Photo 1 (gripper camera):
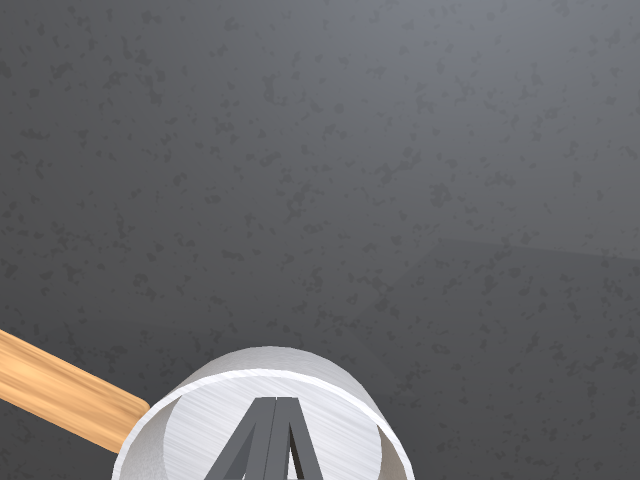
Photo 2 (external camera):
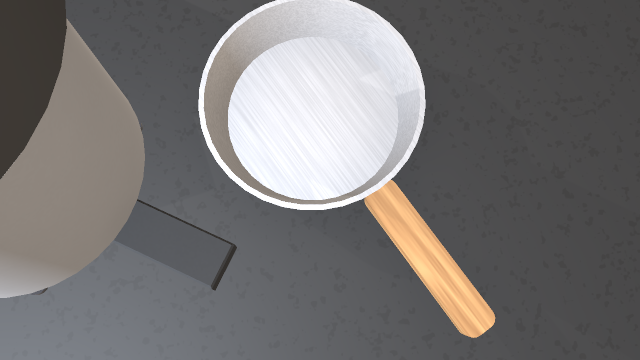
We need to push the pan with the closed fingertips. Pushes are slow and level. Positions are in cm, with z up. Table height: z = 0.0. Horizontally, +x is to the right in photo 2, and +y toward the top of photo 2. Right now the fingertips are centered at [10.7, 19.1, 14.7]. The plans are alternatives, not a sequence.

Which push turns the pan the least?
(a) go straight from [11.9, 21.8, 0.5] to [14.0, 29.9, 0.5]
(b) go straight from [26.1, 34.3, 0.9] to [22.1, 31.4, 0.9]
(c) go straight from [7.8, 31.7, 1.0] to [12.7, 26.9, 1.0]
(b)

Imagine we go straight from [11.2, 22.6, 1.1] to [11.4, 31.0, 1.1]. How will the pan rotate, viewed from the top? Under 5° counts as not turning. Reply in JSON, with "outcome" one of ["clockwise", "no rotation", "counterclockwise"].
{"outcome": "clockwise"}

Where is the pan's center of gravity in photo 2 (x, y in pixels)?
[318, 119]

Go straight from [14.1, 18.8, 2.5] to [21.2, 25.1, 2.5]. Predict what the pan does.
It slides, and turns counterclockwise by about 25° (seen from above).

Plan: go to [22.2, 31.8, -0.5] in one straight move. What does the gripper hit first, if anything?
The pan

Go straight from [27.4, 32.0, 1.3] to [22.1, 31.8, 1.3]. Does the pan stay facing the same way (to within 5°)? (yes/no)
no

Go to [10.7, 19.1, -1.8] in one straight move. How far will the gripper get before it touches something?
About 14.8 cm

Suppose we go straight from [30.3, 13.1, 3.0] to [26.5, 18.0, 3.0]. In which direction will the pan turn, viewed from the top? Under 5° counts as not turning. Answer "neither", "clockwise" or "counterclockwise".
neither

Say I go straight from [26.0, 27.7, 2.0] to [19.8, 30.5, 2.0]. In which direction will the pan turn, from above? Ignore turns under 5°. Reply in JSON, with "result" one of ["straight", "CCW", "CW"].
{"result": "CCW"}
